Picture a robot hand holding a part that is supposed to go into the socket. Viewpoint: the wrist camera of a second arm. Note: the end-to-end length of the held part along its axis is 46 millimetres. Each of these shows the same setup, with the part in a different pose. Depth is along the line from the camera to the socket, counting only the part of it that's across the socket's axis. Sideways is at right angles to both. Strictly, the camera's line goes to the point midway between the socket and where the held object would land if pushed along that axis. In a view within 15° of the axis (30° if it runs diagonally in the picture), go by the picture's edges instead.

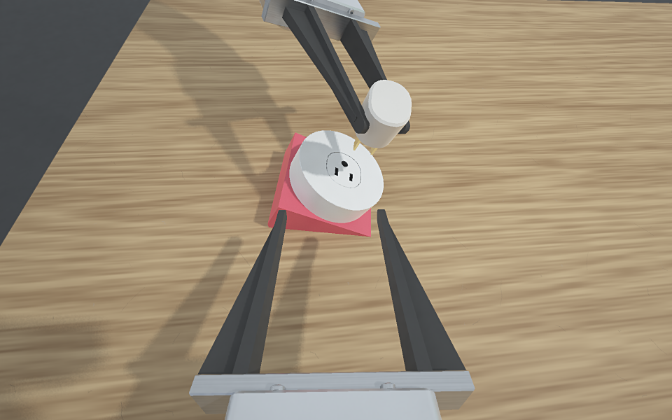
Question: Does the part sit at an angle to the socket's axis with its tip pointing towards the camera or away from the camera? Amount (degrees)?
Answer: 20° away
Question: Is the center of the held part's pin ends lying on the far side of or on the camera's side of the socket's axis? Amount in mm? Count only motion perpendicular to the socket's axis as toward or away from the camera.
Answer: 1.1 mm to the far side
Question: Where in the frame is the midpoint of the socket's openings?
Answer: (344, 169)
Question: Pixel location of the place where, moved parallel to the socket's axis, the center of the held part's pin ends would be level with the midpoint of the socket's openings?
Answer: (343, 167)

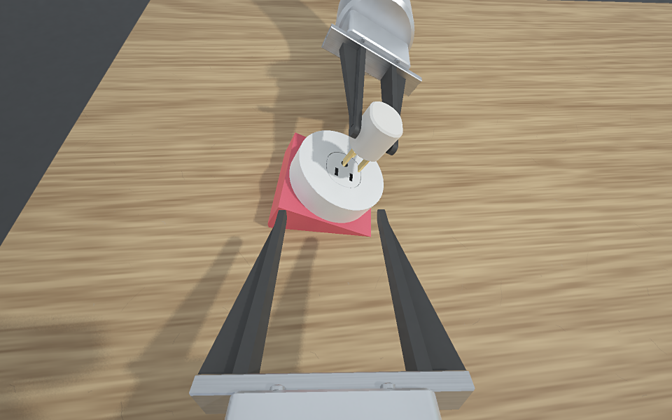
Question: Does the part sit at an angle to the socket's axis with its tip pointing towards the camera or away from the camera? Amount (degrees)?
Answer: 0°
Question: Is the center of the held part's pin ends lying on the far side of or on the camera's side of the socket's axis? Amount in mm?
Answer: 0.0 mm
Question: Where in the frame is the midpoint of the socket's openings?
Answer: (344, 169)
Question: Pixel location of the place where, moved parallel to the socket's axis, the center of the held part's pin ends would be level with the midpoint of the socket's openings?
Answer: (344, 169)

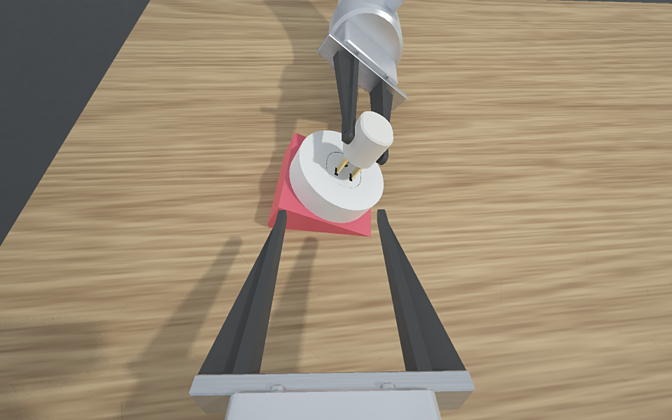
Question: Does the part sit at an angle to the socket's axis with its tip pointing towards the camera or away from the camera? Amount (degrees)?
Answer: 0°
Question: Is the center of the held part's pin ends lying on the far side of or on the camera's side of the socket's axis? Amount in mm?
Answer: 0.2 mm to the camera's side
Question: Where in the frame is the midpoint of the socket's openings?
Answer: (344, 169)
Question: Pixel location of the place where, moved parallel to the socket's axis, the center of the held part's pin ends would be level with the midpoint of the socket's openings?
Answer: (344, 169)

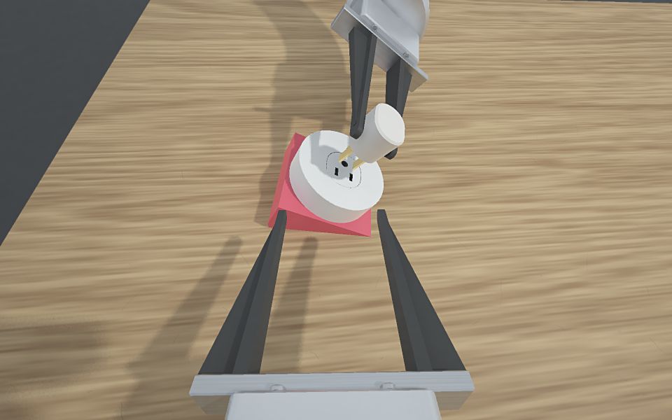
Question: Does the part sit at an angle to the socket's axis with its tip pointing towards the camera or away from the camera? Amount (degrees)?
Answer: 3° away
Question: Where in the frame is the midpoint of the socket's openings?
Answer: (344, 169)
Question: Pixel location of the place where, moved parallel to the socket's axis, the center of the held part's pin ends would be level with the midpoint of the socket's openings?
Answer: (339, 167)
